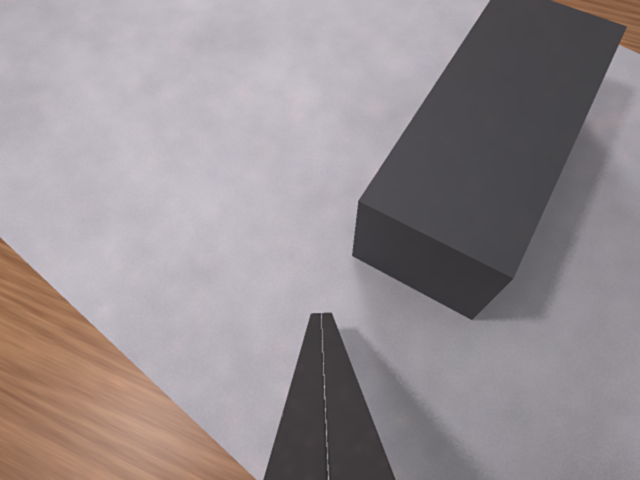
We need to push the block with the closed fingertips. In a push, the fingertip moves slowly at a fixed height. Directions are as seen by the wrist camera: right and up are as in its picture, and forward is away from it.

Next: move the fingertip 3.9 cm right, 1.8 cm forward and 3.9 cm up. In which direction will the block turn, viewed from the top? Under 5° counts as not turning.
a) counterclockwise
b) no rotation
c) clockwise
b

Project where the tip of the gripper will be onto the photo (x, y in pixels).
(413, 227)

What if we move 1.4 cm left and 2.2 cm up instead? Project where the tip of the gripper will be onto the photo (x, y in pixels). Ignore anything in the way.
(285, 271)

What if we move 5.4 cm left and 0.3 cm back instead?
(178, 330)
